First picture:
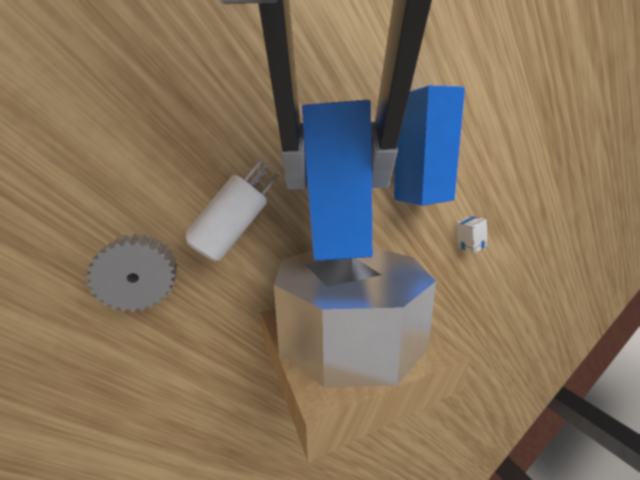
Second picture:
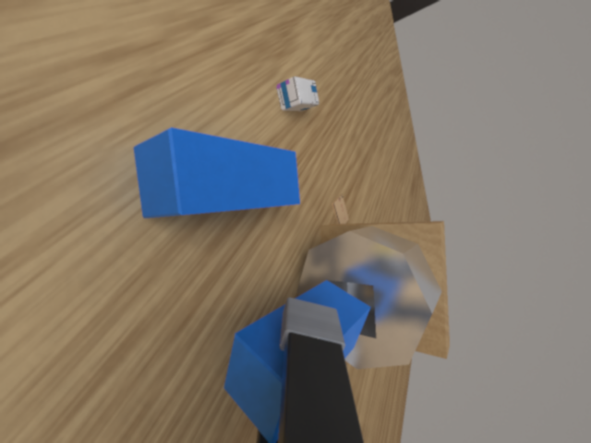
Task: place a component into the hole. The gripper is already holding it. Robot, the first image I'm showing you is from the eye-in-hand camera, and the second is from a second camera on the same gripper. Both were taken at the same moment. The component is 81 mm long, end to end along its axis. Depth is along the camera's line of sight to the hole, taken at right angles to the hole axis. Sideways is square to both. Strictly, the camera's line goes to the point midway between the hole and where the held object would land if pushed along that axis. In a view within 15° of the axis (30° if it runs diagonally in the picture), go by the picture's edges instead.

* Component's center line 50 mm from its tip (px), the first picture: [337, 167]
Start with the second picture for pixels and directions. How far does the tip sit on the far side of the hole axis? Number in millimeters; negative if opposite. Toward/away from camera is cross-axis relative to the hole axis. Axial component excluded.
0.2
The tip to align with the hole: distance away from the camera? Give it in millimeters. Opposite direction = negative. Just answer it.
-0.2
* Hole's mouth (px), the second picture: [349, 307]
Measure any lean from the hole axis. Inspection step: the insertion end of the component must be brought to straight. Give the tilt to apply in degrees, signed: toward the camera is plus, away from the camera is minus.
-3°
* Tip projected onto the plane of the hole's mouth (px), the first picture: [341, 268]
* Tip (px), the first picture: [341, 249]
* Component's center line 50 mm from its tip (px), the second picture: [296, 350]
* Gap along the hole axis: 12.7 mm
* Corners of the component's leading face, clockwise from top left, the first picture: [317, 243], [363, 240], [370, 257], [315, 260]
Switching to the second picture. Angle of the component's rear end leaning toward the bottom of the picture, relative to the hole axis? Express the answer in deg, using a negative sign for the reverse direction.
1
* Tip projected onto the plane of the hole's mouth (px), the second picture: [348, 306]
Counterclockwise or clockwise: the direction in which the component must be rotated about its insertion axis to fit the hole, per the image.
counterclockwise
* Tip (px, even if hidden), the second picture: [340, 312]
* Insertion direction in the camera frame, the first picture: [0.02, 0.96, 0.29]
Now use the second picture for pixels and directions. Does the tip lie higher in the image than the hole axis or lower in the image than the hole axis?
Higher
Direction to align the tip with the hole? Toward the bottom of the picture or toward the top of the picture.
Down
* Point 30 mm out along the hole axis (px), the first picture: [341, 223]
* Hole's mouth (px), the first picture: [341, 269]
